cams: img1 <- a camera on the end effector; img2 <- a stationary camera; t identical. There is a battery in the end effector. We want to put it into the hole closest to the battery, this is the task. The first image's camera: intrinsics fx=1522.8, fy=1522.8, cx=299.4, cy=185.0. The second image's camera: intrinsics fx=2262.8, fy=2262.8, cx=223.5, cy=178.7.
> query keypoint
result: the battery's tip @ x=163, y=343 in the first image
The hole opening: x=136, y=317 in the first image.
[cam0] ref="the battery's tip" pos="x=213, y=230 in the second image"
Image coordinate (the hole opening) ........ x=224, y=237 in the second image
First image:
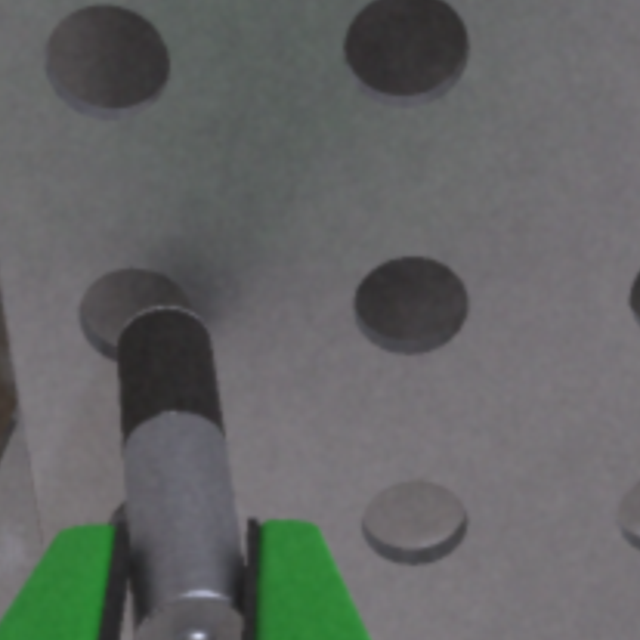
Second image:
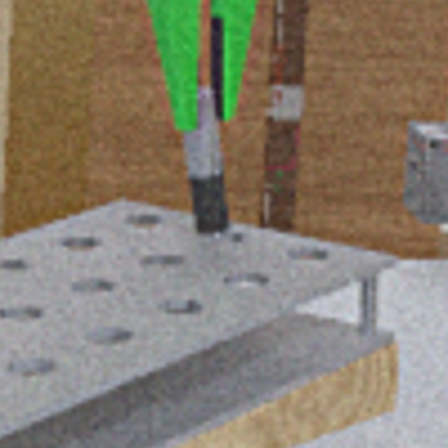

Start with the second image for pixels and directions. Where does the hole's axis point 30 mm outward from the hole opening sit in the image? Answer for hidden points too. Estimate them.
x=224, y=140

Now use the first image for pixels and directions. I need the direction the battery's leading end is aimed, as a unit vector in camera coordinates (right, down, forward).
[-0.14, -0.49, 0.86]

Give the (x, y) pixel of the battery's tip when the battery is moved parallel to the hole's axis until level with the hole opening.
x=165, y=331

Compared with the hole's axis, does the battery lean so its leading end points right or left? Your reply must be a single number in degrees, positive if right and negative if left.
-8

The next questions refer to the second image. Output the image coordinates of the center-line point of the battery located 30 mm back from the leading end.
x=200, y=136

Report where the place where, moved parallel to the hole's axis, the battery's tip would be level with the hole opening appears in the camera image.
x=213, y=238

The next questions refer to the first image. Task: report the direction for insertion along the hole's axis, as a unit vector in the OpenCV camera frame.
[0.00, -0.46, 0.89]

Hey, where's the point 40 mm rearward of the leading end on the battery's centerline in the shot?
x=191, y=606

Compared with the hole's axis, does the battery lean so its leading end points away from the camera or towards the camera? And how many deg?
towards, 1°

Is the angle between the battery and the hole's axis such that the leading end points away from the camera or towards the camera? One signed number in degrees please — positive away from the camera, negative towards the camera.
-1

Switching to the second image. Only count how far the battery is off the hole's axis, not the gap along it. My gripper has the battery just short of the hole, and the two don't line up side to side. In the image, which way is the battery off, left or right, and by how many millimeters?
Left, 3.4 mm

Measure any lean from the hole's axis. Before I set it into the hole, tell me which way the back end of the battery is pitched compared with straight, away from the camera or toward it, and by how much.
Toward the camera by 4°

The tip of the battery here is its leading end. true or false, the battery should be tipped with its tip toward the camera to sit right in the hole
true
